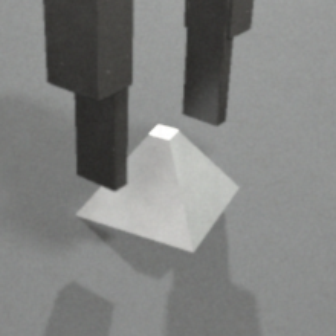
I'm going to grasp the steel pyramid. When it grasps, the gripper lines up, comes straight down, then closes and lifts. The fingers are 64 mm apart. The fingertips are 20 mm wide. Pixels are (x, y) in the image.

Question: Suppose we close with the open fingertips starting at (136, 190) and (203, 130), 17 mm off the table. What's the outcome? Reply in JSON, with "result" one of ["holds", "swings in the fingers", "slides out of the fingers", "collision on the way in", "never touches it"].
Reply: {"result": "slides out of the fingers"}
